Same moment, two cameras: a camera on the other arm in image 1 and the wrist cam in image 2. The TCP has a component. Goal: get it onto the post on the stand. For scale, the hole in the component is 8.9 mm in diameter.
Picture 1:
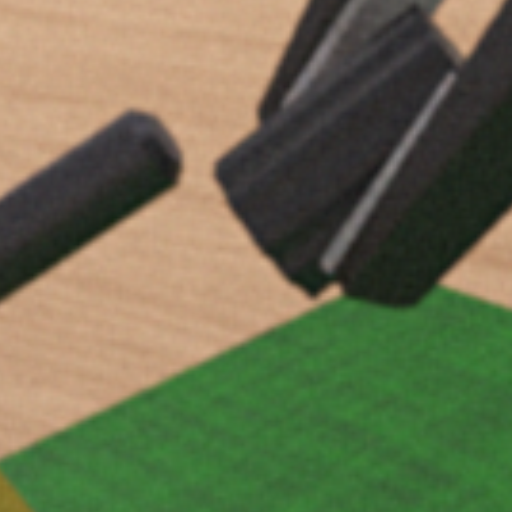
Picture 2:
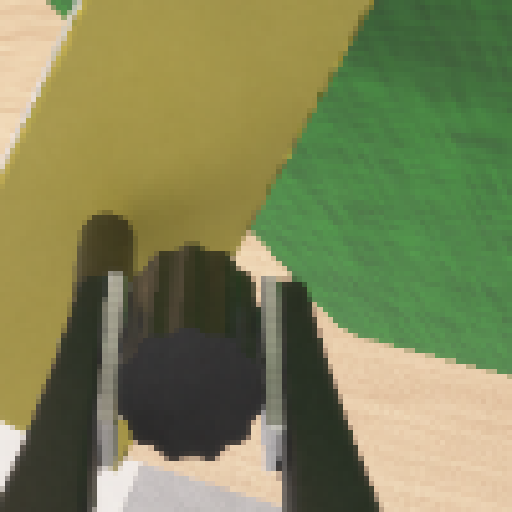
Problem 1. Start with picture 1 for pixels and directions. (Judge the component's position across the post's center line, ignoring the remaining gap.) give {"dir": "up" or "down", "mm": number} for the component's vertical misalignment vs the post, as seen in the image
{"dir": "down", "mm": 12}
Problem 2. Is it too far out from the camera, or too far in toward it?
Too far in toward the camera, 4 mm.
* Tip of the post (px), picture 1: [167, 138]
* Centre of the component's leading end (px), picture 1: [265, 230]
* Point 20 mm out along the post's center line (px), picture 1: [344, 19]
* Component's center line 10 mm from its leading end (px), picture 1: [351, 163]
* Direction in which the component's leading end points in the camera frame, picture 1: [-0.77, 0.62, 0.17]
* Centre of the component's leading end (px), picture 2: [193, 304]
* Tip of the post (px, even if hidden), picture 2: [100, 338]
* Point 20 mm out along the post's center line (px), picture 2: [95, 408]
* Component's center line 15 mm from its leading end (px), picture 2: [190, 359]
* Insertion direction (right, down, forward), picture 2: [-0.01, -0.32, 0.95]
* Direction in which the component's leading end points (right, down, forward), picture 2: [0.05, -0.37, 0.93]
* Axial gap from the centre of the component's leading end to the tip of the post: 0.004 m
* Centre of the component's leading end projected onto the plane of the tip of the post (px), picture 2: [191, 292]
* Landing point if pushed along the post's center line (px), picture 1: [230, 253]
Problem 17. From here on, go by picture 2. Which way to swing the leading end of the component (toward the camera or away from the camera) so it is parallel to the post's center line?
Away
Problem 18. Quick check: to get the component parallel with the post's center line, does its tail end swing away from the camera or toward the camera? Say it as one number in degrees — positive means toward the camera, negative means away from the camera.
3.0
